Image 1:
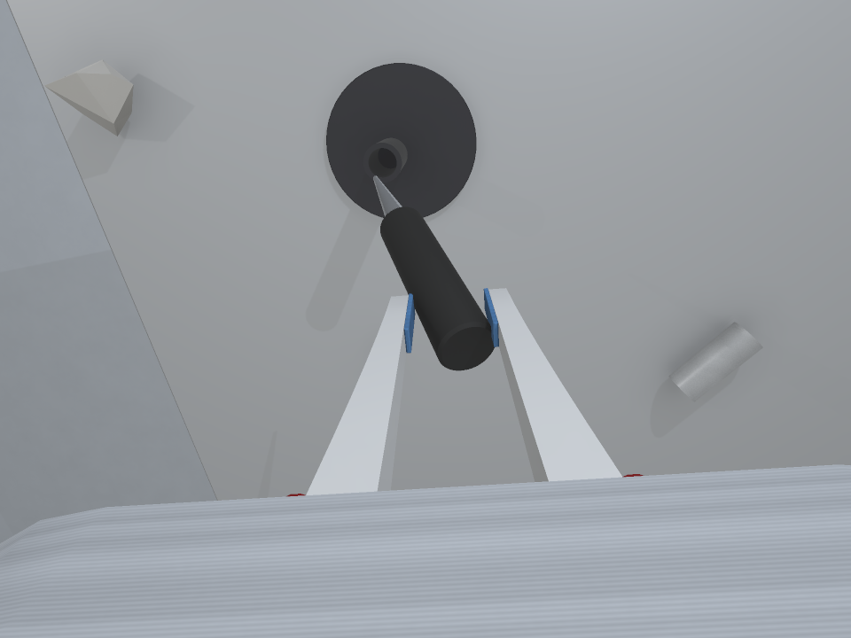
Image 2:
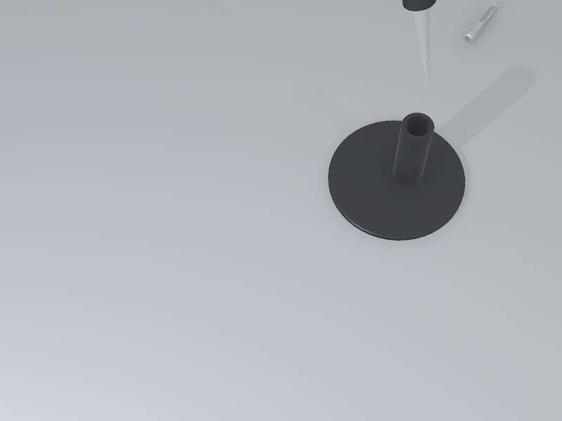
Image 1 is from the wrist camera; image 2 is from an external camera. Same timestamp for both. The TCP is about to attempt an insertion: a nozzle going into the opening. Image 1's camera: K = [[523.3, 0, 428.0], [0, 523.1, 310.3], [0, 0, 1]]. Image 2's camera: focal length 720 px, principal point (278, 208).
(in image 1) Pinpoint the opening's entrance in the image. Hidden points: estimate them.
(382, 162)
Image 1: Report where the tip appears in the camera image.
(375, 177)
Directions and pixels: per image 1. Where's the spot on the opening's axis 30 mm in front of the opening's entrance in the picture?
(376, 168)
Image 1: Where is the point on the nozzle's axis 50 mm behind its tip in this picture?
(401, 225)
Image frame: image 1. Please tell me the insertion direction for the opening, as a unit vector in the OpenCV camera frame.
[0.01, -0.35, 0.94]
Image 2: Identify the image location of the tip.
(427, 82)
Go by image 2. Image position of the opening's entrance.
(417, 126)
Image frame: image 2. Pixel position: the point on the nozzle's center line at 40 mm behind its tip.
(421, 22)
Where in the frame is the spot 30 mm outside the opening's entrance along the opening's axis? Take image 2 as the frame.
(423, 98)
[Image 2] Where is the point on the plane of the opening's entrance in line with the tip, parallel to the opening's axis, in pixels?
(418, 122)
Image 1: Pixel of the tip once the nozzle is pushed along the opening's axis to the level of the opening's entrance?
(383, 169)
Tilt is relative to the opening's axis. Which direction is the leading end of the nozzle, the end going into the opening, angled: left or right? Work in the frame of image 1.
left
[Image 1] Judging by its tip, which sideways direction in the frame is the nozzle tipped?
Left
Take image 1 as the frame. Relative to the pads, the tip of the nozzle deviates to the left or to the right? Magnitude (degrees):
Left, 16.0°
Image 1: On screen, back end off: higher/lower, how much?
Lower, 15.9°
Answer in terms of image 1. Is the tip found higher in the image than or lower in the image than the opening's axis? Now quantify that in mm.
Lower, 3.3 mm
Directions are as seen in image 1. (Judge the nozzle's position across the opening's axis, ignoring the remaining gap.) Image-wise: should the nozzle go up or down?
Up
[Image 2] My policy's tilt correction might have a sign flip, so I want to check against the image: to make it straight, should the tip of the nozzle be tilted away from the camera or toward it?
The tip should be tilted away from the camera.
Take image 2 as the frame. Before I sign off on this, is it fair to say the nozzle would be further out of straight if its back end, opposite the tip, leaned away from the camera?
Yes
